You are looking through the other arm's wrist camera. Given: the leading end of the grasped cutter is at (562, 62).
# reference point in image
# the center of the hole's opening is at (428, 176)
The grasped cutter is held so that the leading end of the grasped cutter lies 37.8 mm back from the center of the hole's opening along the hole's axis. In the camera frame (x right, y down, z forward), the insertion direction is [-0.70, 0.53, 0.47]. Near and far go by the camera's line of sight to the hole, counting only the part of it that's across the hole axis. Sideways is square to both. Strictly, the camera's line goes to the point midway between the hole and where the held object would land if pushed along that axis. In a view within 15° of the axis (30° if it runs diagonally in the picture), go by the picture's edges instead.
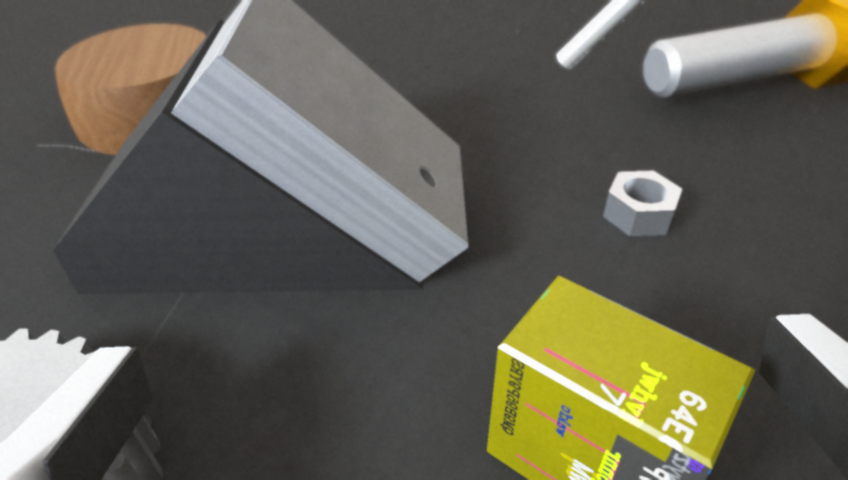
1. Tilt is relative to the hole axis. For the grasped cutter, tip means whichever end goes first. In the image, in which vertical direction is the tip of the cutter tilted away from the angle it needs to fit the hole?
Down
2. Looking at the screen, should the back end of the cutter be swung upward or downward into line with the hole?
downward
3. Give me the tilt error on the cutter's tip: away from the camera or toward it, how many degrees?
Away from the camera, 10°
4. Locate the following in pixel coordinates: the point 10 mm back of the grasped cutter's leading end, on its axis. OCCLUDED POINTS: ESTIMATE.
(601, 25)
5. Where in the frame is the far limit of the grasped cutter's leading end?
(564, 60)
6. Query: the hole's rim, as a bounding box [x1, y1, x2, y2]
[420, 167, 436, 186]
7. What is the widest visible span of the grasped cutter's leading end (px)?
16
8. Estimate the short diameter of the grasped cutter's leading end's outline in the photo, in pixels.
5
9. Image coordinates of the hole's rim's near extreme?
(425, 179)
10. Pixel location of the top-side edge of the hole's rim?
(421, 167)
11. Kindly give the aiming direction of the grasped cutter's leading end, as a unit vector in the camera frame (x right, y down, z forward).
[-0.60, 0.51, 0.62]
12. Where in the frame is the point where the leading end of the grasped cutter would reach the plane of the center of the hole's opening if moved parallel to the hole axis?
(428, 173)
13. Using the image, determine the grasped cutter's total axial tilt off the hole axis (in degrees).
10
